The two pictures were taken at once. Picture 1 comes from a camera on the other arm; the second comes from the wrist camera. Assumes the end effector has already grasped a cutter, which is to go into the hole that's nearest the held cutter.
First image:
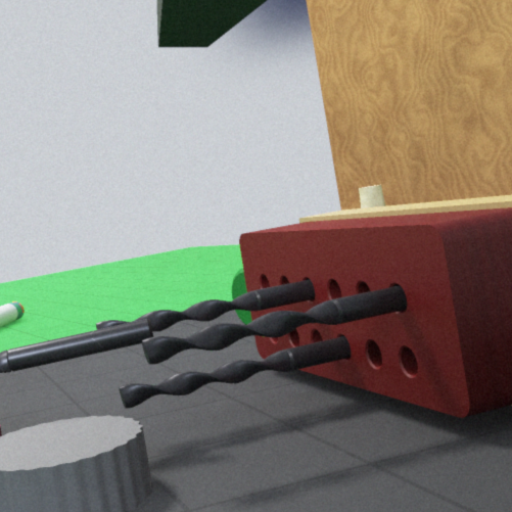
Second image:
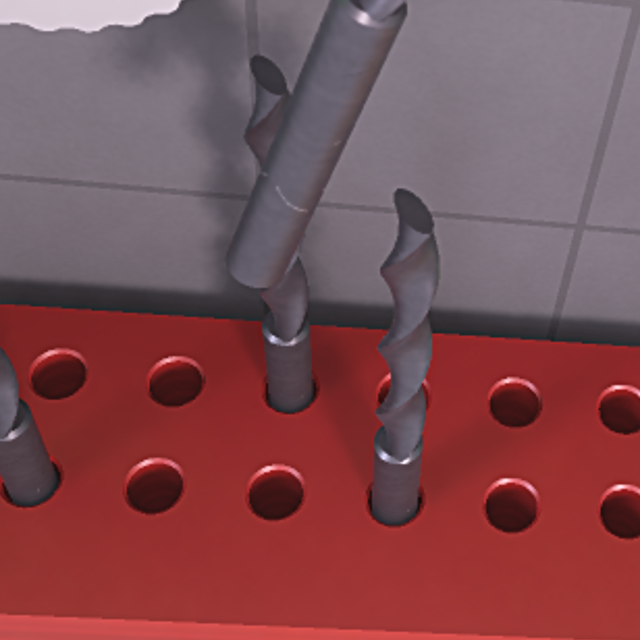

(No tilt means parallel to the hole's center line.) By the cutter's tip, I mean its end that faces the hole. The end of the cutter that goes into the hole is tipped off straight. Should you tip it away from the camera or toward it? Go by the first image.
away

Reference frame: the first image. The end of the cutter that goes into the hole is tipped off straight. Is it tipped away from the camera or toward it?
toward
